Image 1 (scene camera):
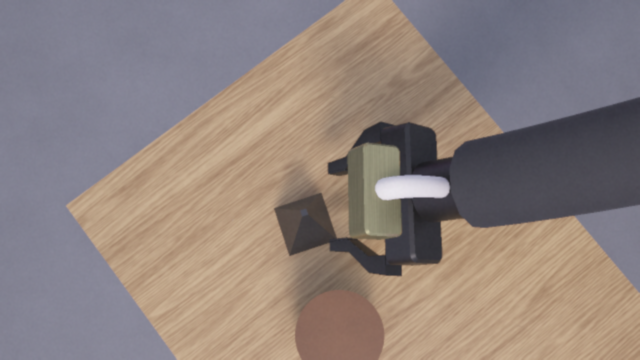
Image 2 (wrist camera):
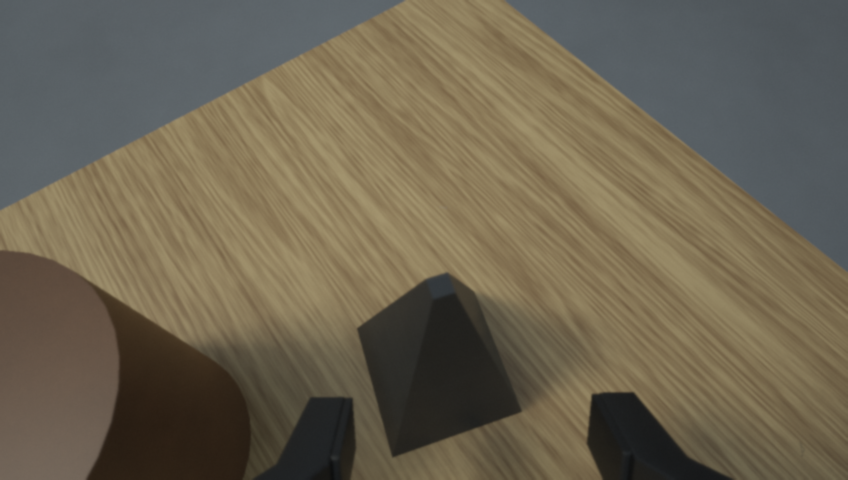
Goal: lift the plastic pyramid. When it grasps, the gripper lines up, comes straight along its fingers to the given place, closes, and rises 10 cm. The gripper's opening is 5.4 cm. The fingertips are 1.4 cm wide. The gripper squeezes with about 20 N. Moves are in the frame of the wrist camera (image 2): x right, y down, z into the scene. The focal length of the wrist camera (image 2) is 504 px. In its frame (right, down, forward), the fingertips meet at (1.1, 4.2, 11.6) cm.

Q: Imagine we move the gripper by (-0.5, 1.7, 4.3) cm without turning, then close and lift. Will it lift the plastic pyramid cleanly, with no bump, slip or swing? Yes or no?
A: No
